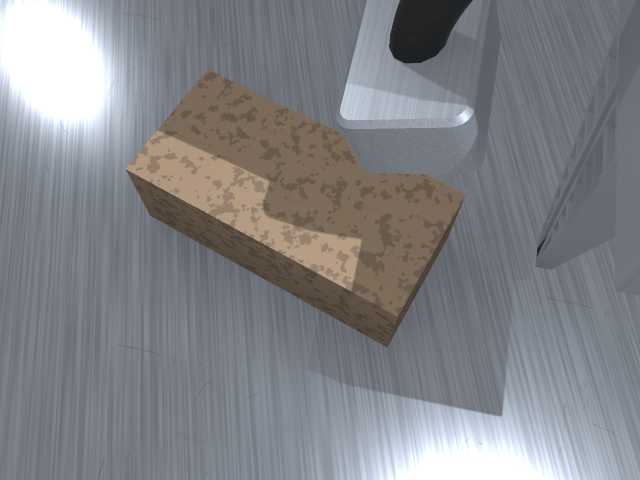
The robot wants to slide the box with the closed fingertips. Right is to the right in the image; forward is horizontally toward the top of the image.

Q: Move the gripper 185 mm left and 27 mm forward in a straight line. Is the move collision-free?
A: No
